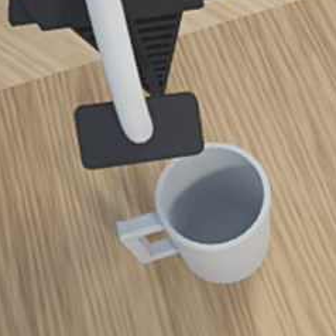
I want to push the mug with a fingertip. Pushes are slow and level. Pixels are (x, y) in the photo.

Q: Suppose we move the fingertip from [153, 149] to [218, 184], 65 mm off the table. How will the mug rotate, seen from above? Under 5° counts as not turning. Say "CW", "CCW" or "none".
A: CW

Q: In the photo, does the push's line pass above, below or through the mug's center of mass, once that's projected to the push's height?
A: Above it

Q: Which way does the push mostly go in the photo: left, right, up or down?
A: right
